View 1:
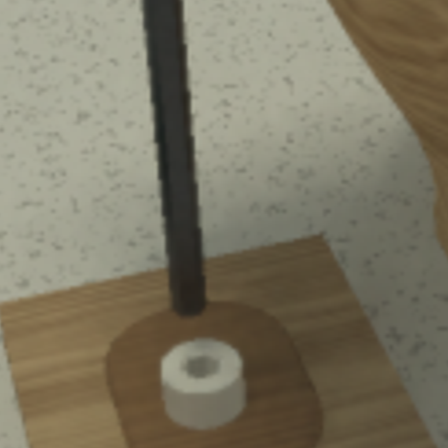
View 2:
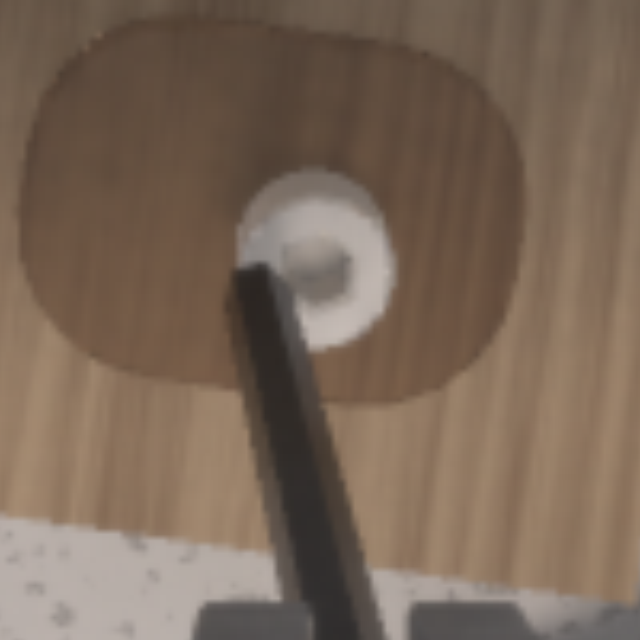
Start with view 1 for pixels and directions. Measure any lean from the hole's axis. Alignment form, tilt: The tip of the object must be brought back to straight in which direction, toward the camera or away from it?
The tip must be brought back 3° toward the camera.
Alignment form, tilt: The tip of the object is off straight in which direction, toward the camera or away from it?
The tip is off straight by 3° away from the camera.
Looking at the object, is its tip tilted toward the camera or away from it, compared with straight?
away
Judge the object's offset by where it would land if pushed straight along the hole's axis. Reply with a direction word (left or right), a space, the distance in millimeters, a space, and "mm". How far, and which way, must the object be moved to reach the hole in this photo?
right 0.8 mm
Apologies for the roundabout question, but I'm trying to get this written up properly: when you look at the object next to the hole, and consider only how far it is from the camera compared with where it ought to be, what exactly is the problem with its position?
It's too far from the camera
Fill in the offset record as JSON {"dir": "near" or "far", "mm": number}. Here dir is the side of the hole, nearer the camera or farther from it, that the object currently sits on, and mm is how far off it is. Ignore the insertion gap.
{"dir": "far", "mm": 4.5}
